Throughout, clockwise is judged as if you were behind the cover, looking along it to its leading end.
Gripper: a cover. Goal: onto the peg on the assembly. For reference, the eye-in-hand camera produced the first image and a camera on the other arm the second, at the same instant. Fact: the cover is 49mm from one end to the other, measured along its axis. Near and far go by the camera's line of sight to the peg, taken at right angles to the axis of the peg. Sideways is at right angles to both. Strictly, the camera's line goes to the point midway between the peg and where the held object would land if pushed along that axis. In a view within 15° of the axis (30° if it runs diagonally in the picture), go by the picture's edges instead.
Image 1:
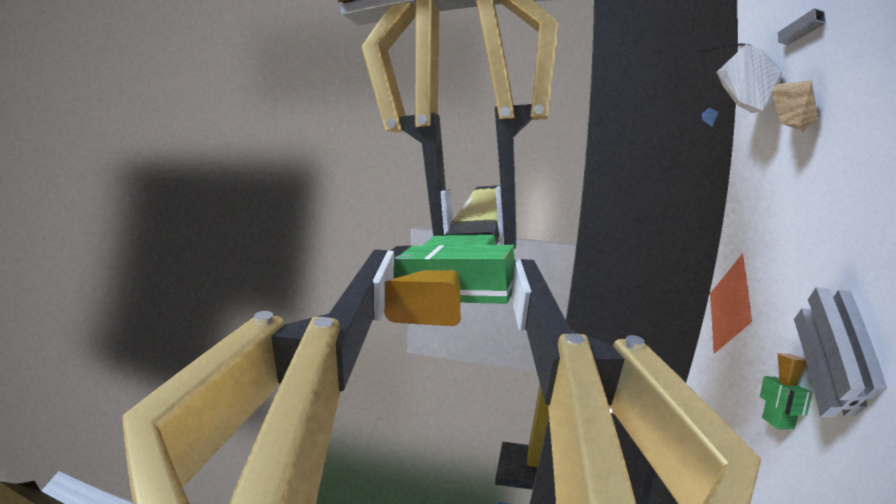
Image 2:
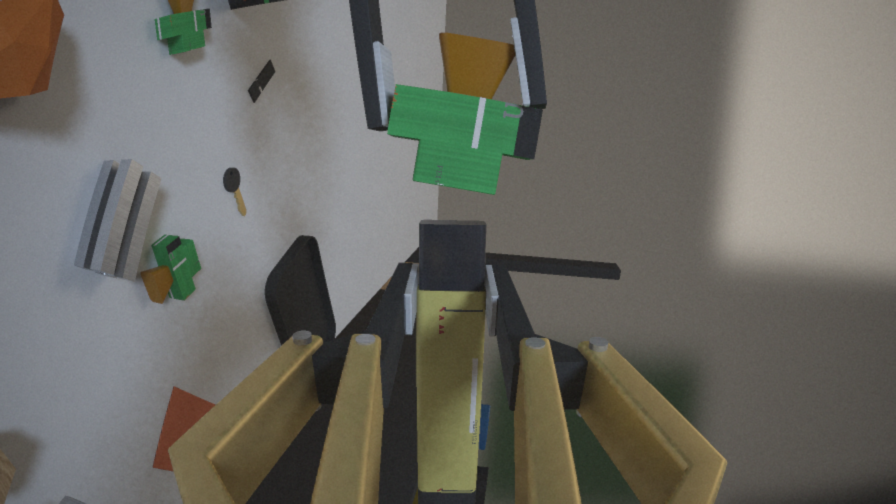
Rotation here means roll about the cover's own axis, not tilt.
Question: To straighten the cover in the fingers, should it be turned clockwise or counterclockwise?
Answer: clockwise
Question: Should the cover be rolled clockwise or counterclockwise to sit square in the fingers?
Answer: clockwise
